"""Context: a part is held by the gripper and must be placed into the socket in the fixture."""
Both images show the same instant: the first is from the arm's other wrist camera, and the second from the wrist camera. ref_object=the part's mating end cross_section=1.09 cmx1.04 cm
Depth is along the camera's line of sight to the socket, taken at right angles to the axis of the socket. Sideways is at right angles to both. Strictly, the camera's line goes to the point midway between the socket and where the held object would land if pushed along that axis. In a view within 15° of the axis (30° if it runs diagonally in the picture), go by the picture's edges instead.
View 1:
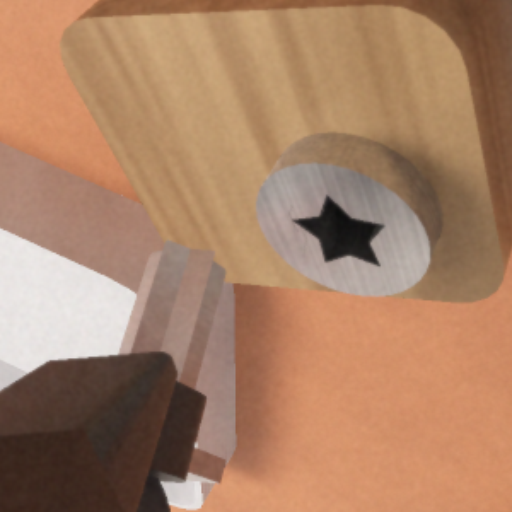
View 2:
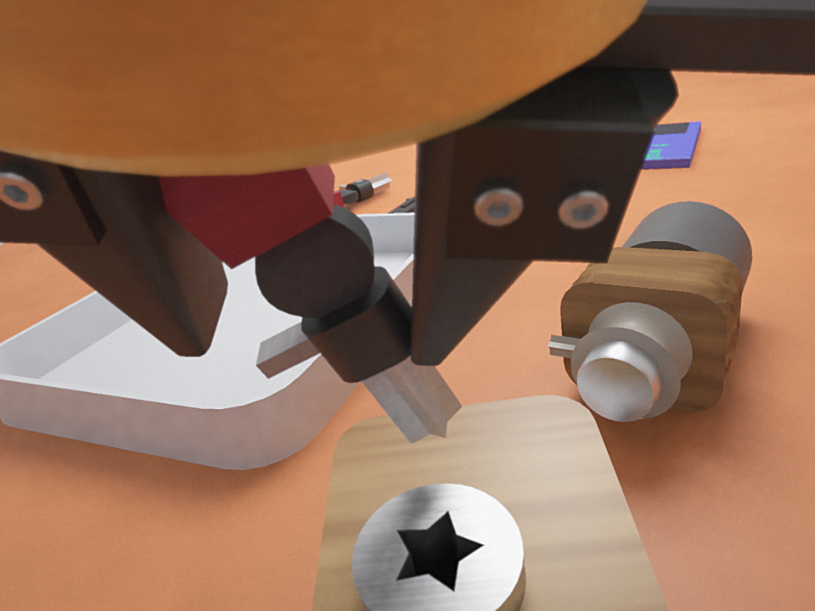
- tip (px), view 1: (189, 256)
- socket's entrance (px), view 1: (341, 234)
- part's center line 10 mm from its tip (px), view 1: (170, 322)
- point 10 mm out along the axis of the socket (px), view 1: (315, 286)
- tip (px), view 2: (433, 420)
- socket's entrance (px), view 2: (435, 550)
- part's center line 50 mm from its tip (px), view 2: (261, 188)
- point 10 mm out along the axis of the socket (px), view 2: (426, 506)
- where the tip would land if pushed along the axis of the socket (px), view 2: (439, 451)
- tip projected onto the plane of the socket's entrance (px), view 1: (214, 219)
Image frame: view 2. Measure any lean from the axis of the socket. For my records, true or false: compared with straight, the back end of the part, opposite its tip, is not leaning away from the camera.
True
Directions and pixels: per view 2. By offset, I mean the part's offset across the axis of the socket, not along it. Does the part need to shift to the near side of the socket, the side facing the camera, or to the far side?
near
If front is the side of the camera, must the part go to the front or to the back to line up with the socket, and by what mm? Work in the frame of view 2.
To the front, 20.2 mm.
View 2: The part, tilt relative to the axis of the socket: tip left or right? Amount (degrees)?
right, 20°
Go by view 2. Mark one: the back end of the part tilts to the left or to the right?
left
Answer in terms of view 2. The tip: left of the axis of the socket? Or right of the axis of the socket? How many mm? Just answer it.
right, 3.9 mm
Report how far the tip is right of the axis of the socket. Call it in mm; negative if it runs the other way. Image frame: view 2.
3.9
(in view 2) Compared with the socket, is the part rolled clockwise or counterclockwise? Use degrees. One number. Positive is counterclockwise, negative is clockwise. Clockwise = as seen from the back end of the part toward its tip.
3
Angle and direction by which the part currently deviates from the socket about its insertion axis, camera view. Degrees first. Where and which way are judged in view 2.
3° counterclockwise
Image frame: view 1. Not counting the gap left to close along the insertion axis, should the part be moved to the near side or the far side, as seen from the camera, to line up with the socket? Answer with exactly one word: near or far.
near
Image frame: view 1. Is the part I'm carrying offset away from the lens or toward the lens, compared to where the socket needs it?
It's offset away from the lens.
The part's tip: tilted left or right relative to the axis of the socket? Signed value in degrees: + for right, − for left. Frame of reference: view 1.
-15
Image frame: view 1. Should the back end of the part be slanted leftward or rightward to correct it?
It should be slanted leftward.
